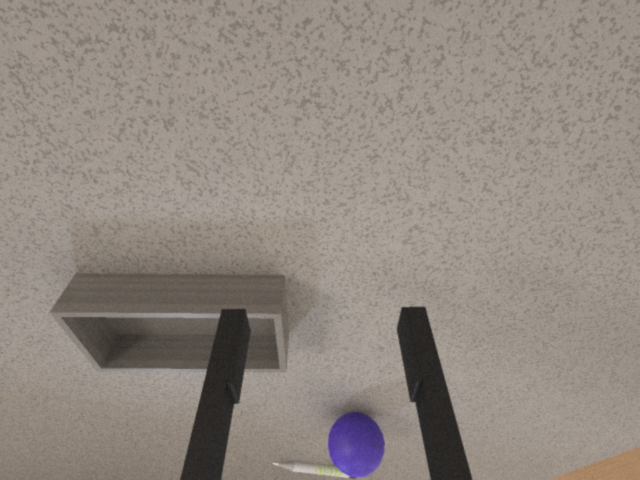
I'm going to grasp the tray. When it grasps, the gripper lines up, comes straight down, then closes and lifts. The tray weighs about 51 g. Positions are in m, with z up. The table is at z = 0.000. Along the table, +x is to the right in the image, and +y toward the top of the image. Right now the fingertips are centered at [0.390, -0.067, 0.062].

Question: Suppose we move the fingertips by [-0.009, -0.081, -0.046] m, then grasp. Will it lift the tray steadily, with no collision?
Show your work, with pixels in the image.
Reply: Open fingertips: [262, 334] and [352, 333]
Their height above the table: 0.016 m
Way in: clear.
The fingers overlap it by 0.011 m from their tips.
Width at the pads: 0.003 m
Once gripped, the pads press on it head-on.
Weight: about 51 g
Center of mass: [188, 319], 0.058 m horizontally from the middle of where it's gripped
The pads can hold that.
Answer: Yes
